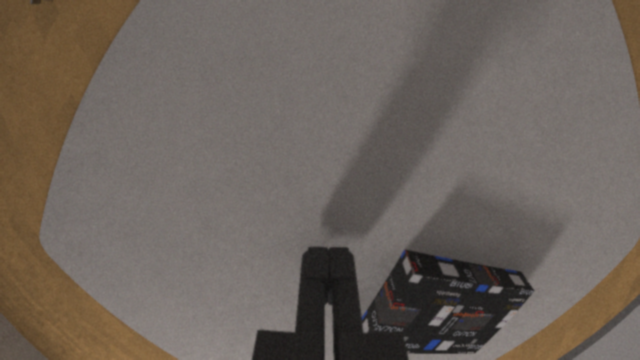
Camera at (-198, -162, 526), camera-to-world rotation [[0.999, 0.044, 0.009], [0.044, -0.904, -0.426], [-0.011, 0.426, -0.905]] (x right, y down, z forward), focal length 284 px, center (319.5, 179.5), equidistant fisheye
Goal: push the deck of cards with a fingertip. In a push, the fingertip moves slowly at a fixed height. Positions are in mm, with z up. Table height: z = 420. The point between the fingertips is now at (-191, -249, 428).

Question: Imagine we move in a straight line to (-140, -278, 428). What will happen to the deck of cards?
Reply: It slides along with almost no turn.
